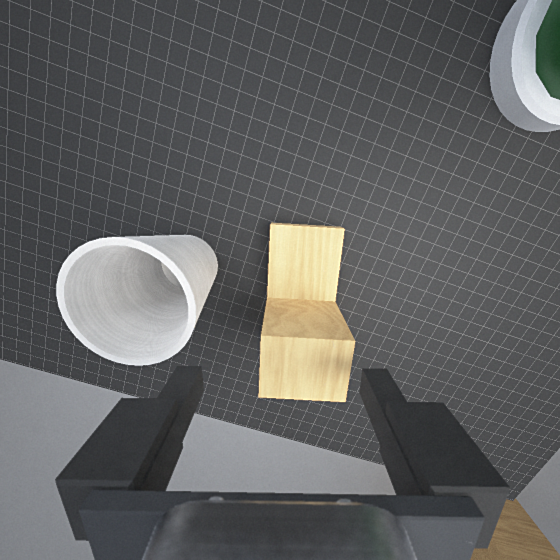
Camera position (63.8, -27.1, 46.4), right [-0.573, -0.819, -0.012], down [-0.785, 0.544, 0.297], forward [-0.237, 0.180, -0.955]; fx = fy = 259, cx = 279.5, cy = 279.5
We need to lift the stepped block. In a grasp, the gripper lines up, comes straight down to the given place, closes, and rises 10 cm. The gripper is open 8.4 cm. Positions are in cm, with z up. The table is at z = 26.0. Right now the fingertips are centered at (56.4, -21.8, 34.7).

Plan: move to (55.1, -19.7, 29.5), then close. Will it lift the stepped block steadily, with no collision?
No
